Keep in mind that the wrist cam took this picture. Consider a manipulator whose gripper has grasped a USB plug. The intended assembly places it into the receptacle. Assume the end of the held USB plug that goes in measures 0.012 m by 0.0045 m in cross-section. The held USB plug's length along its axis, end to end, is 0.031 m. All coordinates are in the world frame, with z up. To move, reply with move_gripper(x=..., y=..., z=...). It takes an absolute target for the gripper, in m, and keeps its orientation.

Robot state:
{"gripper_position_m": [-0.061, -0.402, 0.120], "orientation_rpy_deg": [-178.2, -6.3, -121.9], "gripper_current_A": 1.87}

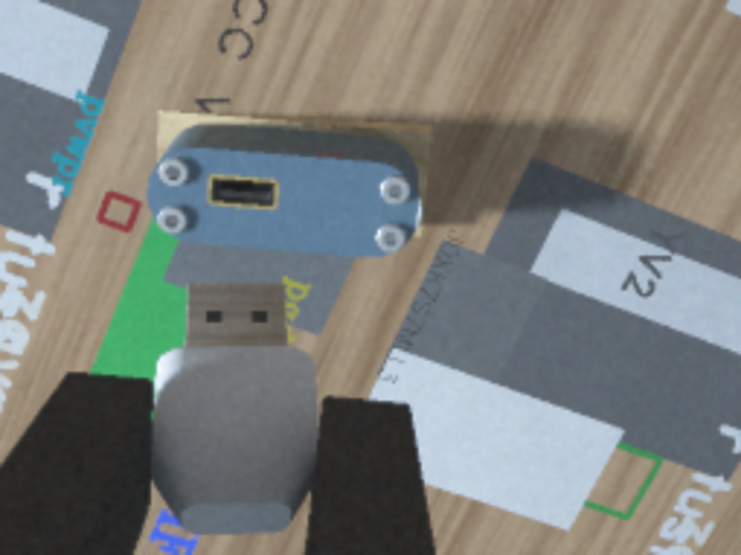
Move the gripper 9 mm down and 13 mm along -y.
move_gripper(x=-0.061, y=-0.415, z=0.111)
